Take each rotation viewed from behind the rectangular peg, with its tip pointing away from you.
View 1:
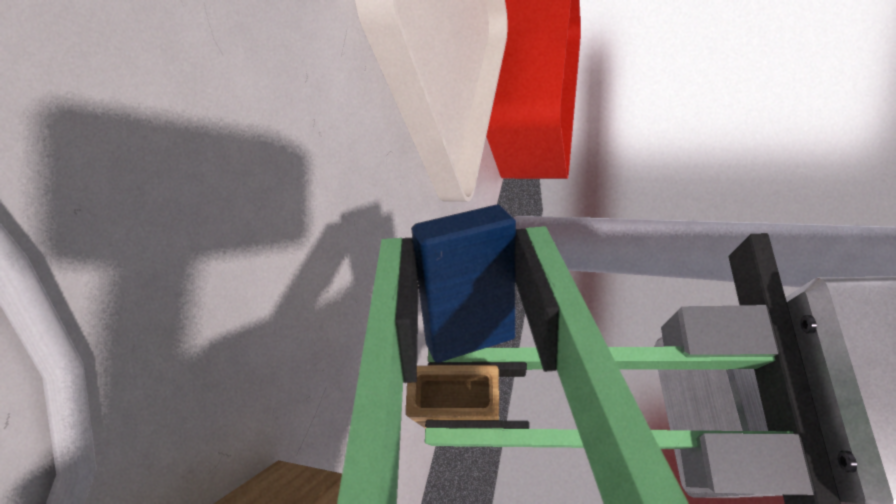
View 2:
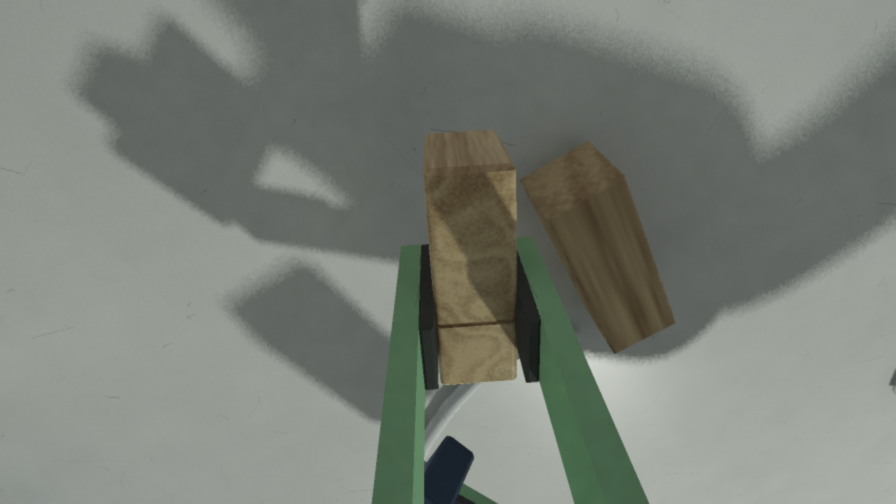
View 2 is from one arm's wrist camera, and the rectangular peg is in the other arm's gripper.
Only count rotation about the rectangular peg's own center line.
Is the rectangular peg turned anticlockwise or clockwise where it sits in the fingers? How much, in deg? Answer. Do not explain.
17° anticlockwise

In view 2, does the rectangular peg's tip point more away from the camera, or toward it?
Toward

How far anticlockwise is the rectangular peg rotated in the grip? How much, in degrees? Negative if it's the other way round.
17

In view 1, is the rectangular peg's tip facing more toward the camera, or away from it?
Away
